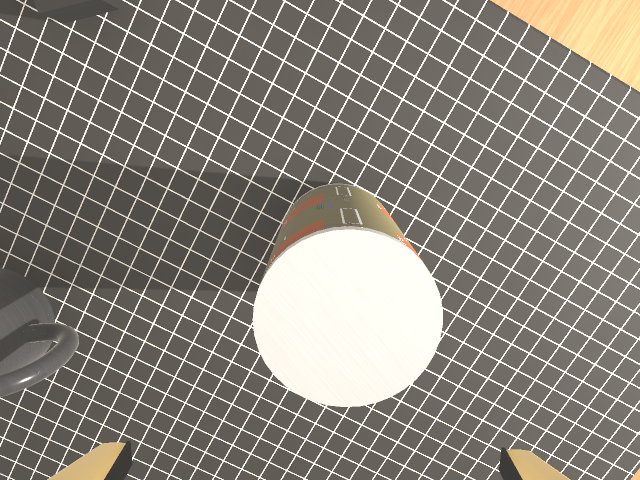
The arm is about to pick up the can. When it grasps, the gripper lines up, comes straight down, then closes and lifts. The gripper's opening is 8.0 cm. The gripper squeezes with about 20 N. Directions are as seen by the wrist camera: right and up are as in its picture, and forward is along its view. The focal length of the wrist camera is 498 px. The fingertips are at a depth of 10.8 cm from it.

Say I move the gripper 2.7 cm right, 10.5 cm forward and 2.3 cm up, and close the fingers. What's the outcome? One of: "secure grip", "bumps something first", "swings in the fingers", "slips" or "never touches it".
bumps something first

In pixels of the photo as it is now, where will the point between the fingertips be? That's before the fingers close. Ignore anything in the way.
[379, 295]
